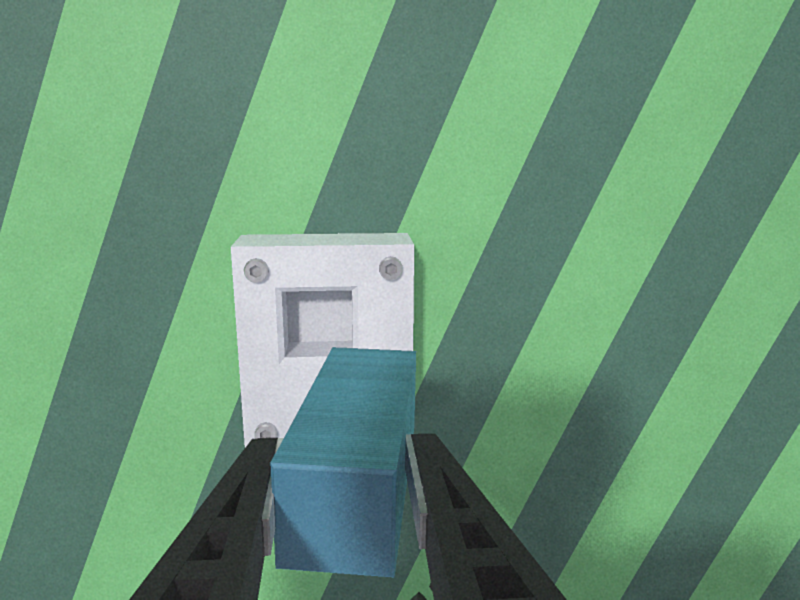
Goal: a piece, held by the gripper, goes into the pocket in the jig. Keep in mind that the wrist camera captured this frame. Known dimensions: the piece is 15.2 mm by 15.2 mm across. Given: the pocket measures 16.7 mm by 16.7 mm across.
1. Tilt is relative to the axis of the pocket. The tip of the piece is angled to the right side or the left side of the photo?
It is angled to the right side.
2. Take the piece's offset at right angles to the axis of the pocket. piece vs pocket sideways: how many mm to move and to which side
11.7 mm, left
